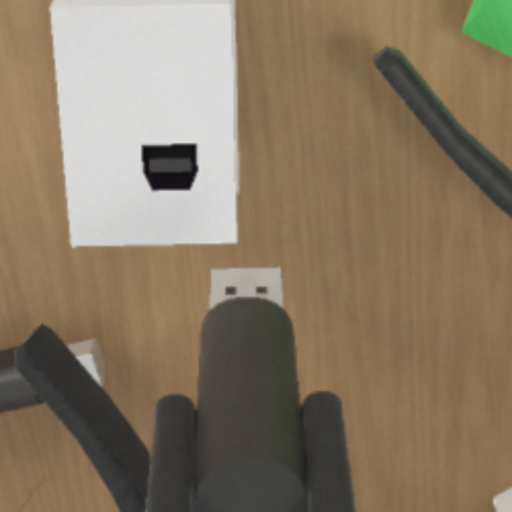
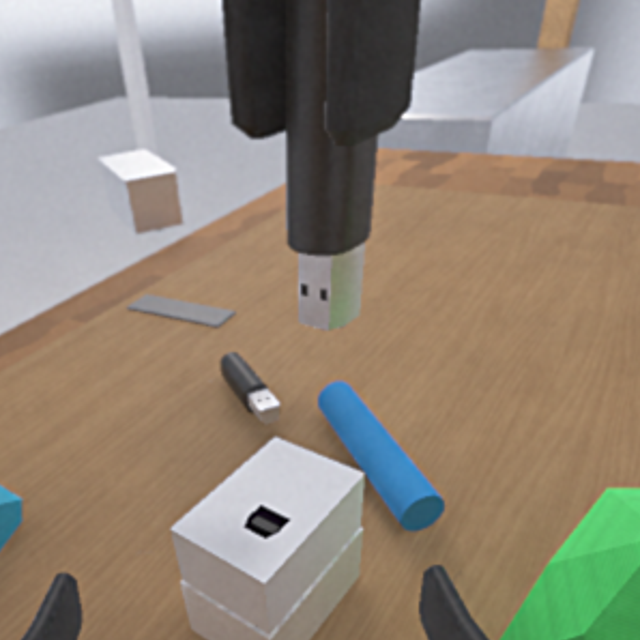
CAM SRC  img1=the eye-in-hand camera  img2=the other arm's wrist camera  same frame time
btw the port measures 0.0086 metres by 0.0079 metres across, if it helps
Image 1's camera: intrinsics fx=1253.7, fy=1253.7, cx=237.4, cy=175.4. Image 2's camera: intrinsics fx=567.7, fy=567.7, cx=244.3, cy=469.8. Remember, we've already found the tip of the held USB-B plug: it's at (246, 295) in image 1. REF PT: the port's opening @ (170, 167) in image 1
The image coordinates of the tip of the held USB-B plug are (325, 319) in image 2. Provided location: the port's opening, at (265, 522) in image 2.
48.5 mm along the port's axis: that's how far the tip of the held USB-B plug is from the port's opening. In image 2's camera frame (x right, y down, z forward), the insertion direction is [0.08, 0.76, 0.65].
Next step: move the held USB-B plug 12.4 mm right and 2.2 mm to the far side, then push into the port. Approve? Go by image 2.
Not yet. That move goes the wrong way. Shift the held USB-B plug 12.4 mm left and 2.2 mm to the far side. Then push it straight in.
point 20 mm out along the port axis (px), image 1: (163, 227)
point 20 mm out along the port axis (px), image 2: (259, 451)
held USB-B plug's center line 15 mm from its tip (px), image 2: (329, 220)
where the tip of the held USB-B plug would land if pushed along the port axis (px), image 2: (322, 528)
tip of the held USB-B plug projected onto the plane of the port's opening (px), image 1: (242, 132)
